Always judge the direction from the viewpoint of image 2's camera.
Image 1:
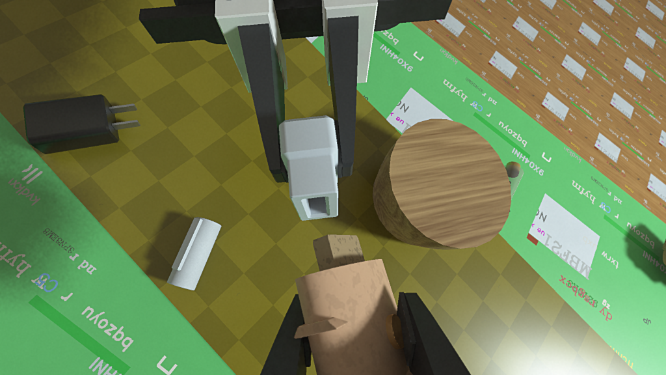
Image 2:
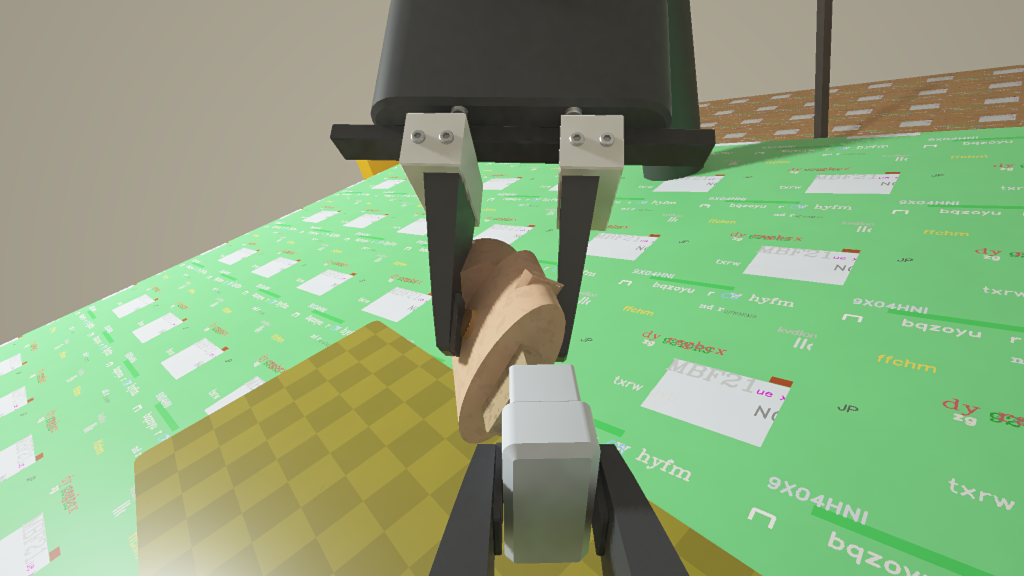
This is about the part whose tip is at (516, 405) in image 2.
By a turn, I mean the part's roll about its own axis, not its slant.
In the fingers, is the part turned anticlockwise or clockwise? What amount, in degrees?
clockwise, 28 deg
